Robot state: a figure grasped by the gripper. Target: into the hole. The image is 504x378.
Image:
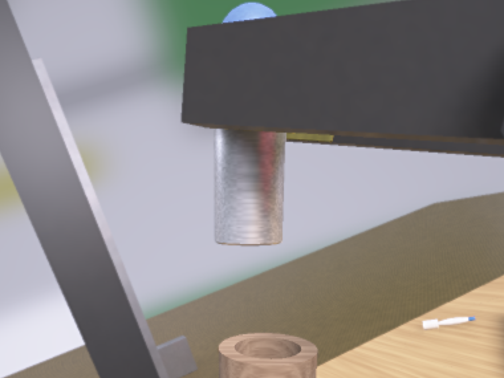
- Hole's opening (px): (267, 347)
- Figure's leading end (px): (248, 242)
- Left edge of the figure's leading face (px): (216, 242)
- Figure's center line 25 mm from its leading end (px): (249, 134)
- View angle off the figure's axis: 85 degrees
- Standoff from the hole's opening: 26 mm
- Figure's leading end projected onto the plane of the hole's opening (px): (246, 342)
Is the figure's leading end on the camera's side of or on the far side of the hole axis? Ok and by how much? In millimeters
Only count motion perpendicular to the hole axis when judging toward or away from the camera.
4 mm to the far side
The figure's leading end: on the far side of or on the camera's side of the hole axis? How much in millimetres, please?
4 mm to the far side
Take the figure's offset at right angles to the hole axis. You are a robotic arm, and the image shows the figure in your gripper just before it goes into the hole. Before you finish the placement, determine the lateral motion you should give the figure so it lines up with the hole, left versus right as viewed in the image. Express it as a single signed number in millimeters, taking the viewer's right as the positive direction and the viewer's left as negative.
+5 mm
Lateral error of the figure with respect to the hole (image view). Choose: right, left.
Left
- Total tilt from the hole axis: 0 degrees
